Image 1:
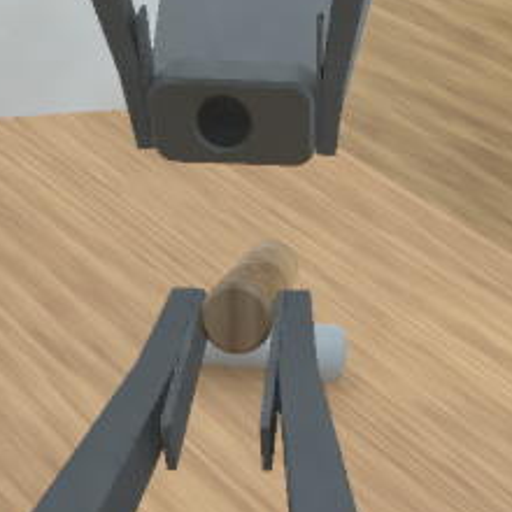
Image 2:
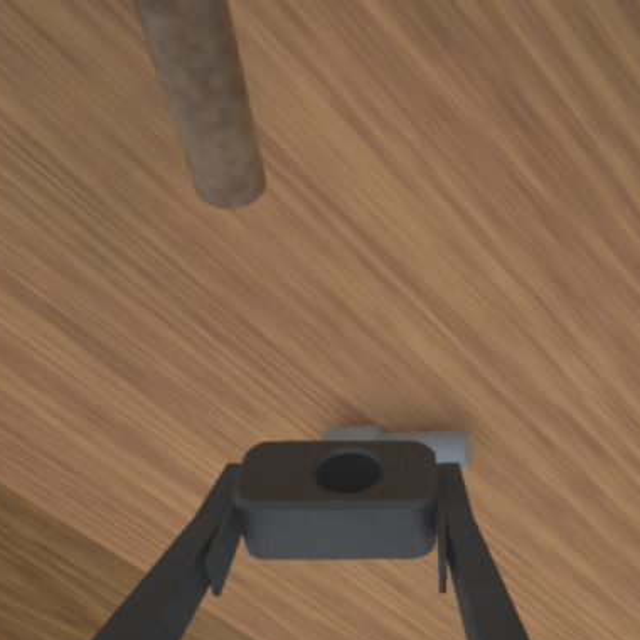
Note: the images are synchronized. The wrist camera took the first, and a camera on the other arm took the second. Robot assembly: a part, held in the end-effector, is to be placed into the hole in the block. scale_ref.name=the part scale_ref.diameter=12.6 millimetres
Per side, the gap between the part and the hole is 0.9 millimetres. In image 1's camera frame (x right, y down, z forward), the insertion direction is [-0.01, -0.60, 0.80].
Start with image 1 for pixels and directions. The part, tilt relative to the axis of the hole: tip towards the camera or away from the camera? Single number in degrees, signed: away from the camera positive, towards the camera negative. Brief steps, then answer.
Tip at (272, 266)
50 mm back along its center line: (241, 310)
If it were straight, that would be at (251, 404)
The difference has a component of 77.5 px towards the camera
At about 4.48 px/mm, that's 77.5 / 4.48 = 17.3 mm
Its back end leans asin(17.3 / 50) = 20° that way, so its tip points away from the camera
=> 20
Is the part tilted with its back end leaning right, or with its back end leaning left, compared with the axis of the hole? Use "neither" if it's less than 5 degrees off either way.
Left
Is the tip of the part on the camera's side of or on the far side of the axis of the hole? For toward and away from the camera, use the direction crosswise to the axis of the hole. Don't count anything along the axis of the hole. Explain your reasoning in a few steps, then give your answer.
Image 1: tip at (272, 266), hole at (223, 124)
Image 2: tip at (231, 188), hole at (348, 469)
Let g be the gap along the axis, d the offset away from image 1's camera, and s the offset to the right in image 1
s ≈ 19.5 mm
In image 1 it looks 26.1 mm out along the axis: 0.39 g + 0.92 d - 0.09 s = 26.1
In image 2 it looks 51.1 mm out along the axis: 0.78 g + 0.58 d + 0.24 s = 51.1
Solving: g = 54.0 mm, d = 7.4 mm
=> Far side
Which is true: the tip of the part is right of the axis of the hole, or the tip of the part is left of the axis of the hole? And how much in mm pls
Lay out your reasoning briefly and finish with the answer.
Tip at (272, 266), hole at (223, 124)
Gap along the axis ≈ 53.9 mm
Pushed straight in, it lands at (287, 168)
Its miss has a component of 72.4 px right
Scale that way ≈ 3.72 px/mm
Offset = 72.4 / 3.72 = 19.5 mm
=> Right, 19.5 mm
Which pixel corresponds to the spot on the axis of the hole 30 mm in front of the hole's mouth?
(208, 170)
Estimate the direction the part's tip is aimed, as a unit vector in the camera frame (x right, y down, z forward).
[0.00, -0.27, 0.96]
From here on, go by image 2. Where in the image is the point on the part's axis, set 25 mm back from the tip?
(188, 29)
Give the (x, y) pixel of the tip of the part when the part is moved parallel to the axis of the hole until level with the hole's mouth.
(279, 436)
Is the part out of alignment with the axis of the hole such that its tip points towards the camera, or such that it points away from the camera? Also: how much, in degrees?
Away, 21 degrees
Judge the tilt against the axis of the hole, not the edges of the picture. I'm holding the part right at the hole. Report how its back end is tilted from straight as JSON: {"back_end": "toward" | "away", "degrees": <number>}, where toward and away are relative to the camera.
{"back_end": "toward", "degrees": 21}
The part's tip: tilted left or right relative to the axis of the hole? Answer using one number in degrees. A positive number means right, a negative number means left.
3
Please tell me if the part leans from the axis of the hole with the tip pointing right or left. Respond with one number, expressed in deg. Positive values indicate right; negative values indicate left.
3
